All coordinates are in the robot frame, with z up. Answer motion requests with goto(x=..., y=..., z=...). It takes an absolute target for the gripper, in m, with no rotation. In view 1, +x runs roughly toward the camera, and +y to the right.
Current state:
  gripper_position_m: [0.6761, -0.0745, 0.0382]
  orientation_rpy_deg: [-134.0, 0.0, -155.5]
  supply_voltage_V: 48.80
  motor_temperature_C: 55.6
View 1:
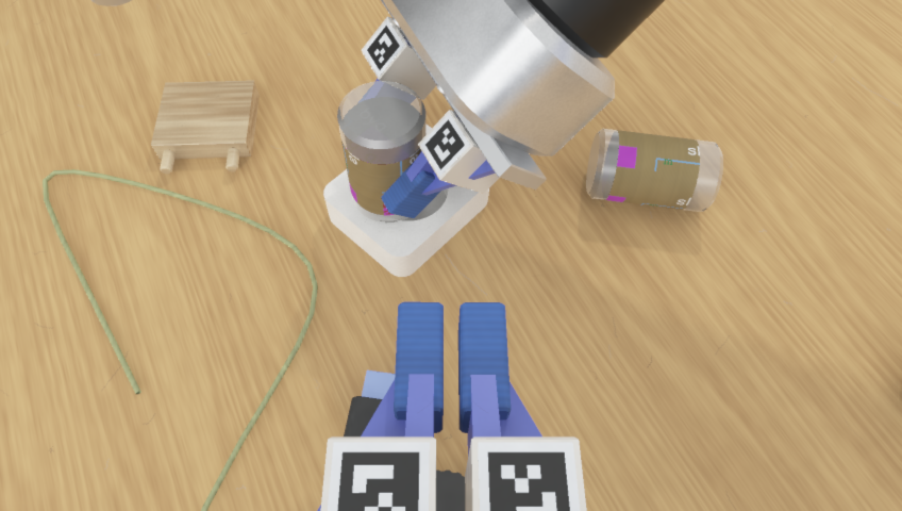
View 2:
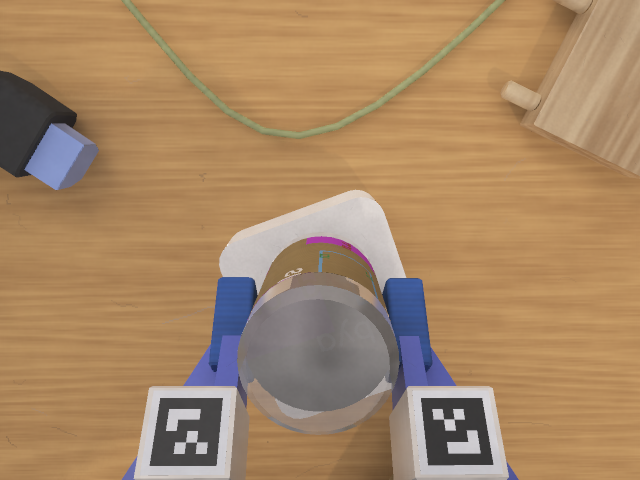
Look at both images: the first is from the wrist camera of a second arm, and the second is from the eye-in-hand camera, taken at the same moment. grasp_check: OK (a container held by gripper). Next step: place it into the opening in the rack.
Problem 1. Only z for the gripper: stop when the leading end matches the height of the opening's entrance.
goto(x=0.6761, y=-0.0745, z=0.0363)
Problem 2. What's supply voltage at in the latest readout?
48.80 V
